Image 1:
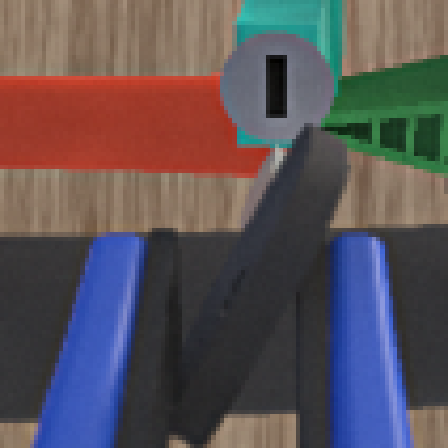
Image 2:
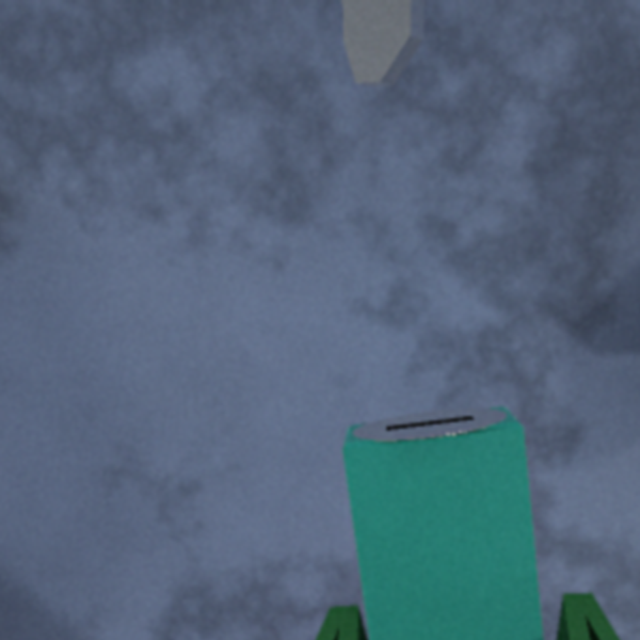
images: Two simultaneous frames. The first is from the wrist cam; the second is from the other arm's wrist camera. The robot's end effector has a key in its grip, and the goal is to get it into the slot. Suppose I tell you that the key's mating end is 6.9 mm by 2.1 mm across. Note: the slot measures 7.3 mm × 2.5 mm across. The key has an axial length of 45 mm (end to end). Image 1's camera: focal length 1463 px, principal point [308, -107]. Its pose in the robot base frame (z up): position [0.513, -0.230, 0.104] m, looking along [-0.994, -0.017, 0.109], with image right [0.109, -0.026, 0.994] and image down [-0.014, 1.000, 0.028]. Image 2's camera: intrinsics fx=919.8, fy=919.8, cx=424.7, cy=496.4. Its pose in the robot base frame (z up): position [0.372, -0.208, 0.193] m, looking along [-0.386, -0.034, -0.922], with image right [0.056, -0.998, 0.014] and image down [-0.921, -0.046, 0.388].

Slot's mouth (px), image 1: [276, 87]
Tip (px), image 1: [268, 176]
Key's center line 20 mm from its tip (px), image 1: [262, 227]
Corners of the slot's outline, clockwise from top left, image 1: [265, 55], [287, 55], [288, 118], [265, 118]
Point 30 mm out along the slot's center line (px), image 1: [253, 178]
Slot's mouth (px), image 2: [429, 423]
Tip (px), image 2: [374, 84]
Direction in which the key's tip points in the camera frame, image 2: [-0.02, 0.96, 0.29]
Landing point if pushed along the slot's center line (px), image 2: [416, 427]
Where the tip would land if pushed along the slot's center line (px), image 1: [286, 96]
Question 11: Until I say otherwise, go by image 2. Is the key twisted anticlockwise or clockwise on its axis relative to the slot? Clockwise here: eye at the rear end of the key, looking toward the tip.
Clockwise
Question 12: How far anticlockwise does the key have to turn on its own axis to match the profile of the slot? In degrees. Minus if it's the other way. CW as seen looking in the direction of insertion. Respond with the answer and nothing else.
29
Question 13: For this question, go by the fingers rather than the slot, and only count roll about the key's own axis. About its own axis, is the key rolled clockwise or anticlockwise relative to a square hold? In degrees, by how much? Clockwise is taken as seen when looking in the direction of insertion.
29° clockwise
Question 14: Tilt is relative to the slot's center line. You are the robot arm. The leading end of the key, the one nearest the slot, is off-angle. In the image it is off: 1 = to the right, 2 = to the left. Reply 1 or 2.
2
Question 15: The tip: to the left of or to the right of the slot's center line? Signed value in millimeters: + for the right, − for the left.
-1
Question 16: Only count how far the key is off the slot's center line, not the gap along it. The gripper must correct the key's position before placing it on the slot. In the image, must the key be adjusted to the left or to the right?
To the right
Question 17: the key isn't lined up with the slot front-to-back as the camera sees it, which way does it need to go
back, away from the camera
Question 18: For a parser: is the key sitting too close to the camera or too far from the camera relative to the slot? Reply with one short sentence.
It is too close to the camera.
